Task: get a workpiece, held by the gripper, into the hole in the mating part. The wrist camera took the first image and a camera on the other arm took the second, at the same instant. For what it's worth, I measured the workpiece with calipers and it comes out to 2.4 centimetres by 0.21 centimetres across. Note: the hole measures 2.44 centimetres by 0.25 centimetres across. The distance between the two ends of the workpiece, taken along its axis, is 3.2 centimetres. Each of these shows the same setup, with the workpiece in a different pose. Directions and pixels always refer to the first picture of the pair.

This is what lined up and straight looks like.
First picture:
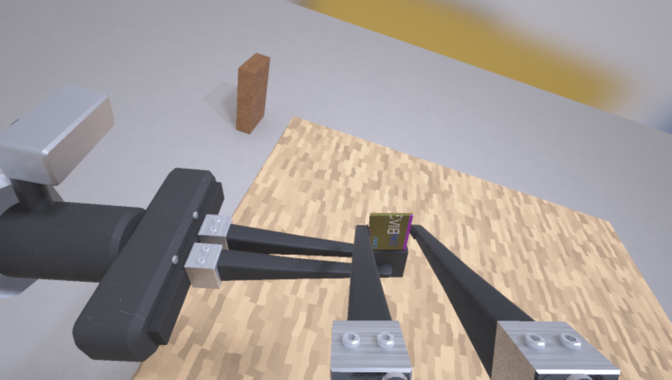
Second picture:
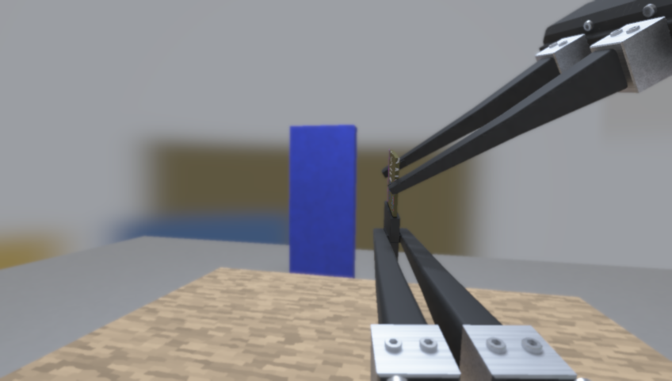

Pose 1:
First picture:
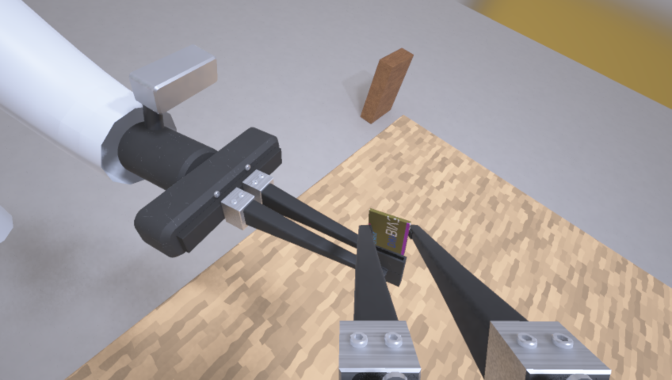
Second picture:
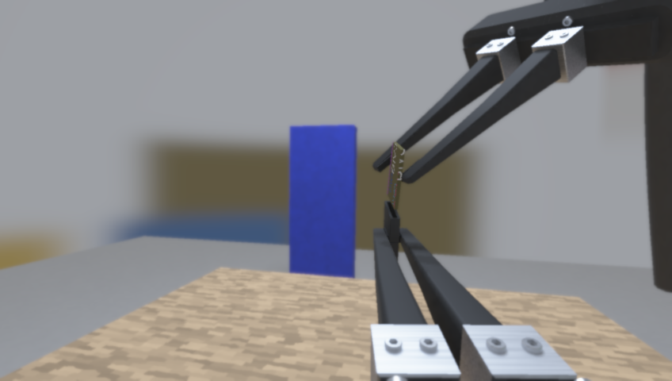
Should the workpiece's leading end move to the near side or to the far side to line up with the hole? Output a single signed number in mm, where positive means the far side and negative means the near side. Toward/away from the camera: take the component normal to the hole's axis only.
0
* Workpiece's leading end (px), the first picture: (385, 247)
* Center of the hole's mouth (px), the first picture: (385, 251)
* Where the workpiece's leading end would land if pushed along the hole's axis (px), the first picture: (385, 251)

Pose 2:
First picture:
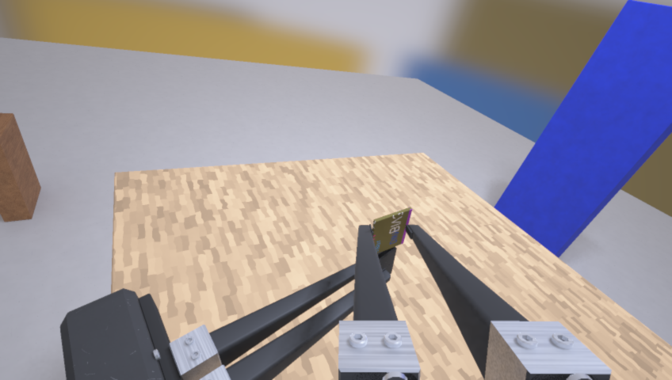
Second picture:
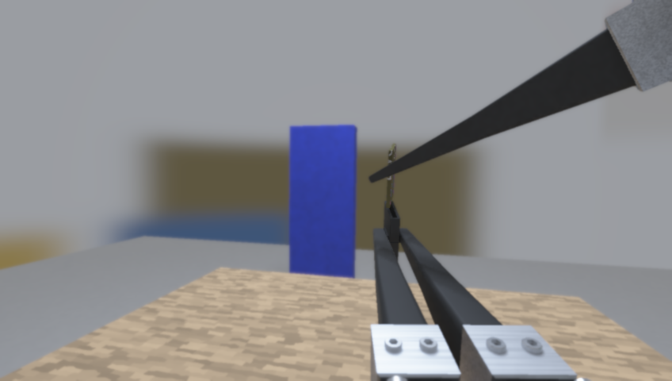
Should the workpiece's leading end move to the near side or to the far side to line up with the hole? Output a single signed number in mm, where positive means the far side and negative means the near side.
-5
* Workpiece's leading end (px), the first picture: (386, 248)
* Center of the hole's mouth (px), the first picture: (378, 256)
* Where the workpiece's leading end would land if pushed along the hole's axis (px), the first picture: (385, 251)

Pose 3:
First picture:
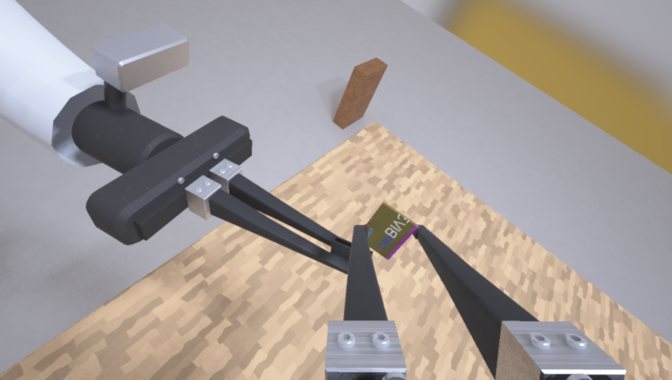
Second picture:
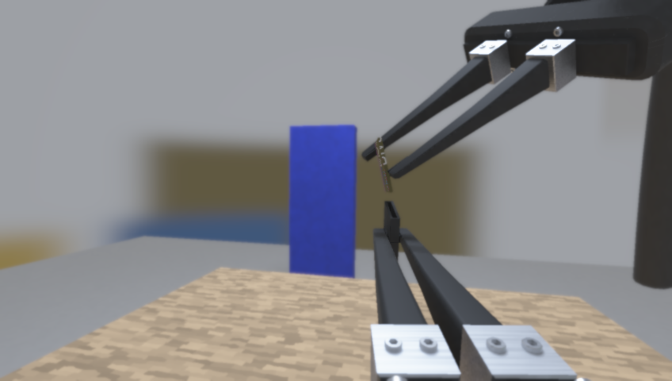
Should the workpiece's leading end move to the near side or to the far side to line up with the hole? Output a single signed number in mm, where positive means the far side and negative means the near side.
3
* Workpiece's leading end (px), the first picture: (372, 248)
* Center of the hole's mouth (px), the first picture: (352, 246)
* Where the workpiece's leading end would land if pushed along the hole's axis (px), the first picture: (370, 253)

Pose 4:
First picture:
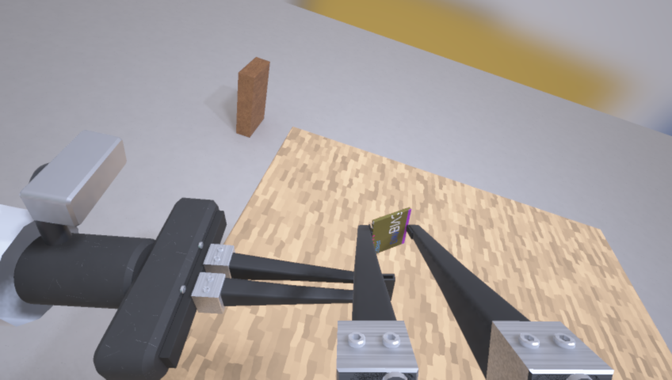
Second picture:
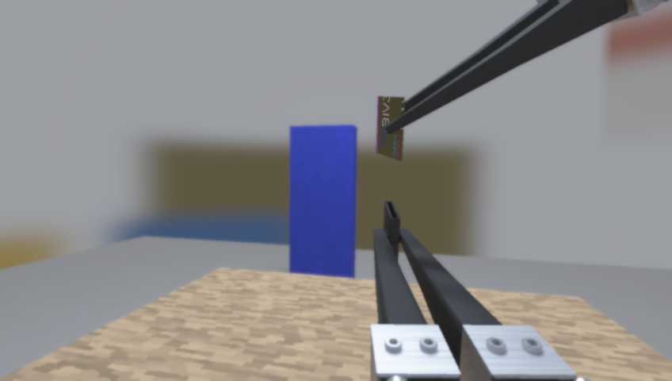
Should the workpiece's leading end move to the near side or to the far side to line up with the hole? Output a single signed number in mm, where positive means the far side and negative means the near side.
-3
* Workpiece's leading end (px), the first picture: (386, 248)
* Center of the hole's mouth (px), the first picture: (375, 276)
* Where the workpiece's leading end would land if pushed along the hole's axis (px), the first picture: (383, 273)

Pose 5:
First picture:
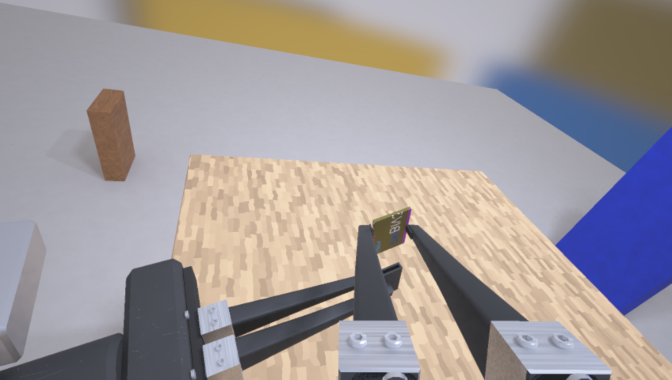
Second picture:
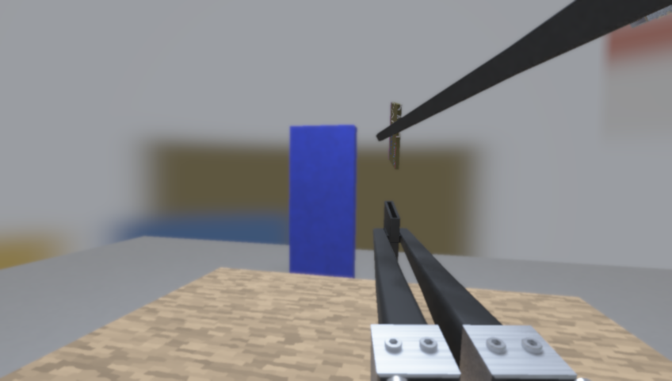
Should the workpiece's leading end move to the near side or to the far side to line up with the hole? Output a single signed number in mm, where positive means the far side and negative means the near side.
0
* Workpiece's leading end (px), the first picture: (387, 248)
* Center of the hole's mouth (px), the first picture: (383, 271)
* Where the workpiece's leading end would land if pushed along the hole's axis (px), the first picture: (383, 271)
